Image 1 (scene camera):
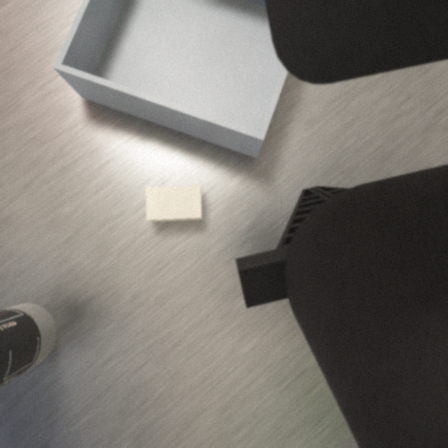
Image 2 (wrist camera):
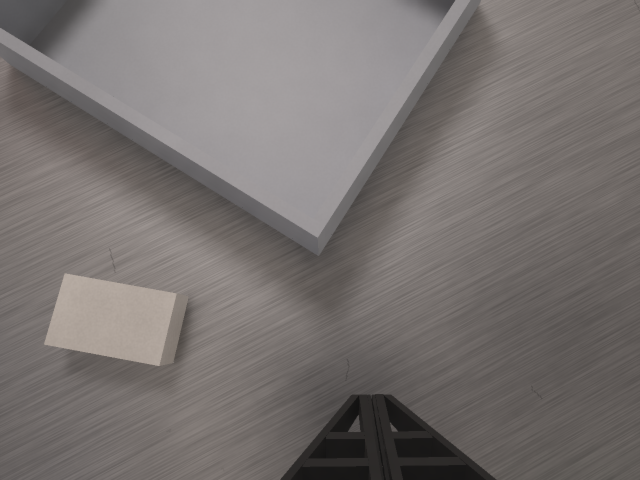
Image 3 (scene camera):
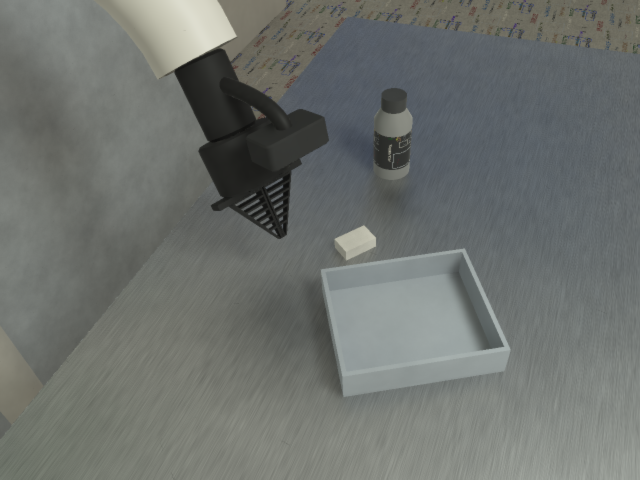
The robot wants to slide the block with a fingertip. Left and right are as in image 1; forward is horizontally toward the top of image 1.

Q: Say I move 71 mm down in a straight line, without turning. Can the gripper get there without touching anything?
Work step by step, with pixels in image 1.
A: Path of the gripper's tip: (310, 192) to (279, 211)
Height above the table: 54 mm to -17 mm
After 53 mm, a finger hits the table at (286, 210).
Answer: No
